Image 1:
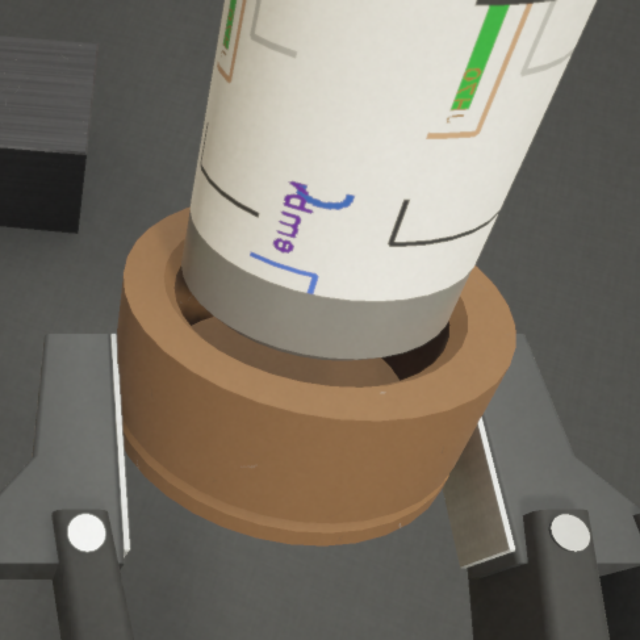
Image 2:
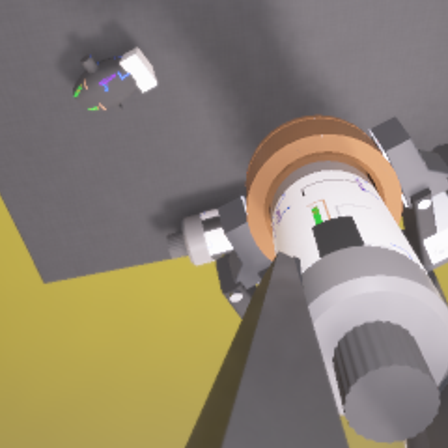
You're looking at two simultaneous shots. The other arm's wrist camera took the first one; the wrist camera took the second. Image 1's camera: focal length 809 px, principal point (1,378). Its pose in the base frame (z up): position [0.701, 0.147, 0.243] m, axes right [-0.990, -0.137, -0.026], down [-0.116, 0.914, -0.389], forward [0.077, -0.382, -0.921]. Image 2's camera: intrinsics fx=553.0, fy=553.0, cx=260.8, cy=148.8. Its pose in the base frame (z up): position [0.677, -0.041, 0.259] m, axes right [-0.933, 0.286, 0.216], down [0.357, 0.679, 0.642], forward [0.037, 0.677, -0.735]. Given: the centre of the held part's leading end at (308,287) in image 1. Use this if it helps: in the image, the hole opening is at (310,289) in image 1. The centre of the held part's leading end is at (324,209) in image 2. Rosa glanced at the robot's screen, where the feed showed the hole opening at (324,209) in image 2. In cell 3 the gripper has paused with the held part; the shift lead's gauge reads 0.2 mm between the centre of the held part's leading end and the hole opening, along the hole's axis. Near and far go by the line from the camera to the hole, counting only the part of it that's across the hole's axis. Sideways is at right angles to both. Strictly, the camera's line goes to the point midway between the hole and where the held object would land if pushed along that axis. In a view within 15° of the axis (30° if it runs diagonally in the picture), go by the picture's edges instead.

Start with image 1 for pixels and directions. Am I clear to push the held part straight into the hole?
Yes. It's lined up and straight, so slide it straight in.
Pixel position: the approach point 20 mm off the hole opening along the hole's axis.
(354,143)
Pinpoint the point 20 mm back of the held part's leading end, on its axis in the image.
(352,141)
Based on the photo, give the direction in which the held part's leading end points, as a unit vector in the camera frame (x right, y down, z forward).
[0.01, 0.74, 0.67]
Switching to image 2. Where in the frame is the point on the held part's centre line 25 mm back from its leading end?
(337,249)
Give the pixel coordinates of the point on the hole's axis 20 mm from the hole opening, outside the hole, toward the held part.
(335,239)
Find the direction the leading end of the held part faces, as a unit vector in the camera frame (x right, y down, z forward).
[-0.04, -0.31, 0.95]
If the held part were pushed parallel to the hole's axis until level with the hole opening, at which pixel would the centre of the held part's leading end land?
(324,209)
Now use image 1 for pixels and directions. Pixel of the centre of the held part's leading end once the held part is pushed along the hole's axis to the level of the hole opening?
(308,288)
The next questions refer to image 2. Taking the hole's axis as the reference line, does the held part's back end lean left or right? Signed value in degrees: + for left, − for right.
0
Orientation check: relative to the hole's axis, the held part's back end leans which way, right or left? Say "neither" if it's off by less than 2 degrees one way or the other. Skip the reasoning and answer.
neither
